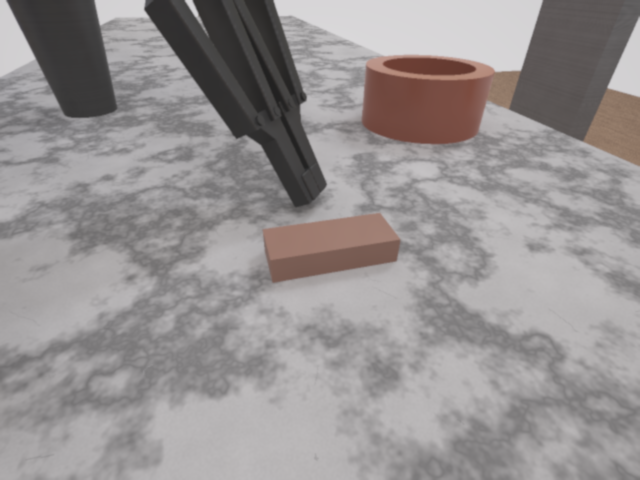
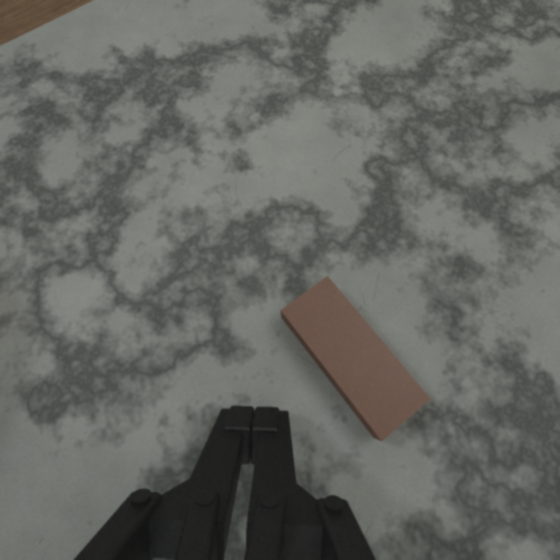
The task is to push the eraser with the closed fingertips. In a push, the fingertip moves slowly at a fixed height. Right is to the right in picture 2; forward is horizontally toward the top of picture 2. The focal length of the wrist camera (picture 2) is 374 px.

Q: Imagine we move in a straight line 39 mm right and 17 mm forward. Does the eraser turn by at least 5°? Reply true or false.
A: true
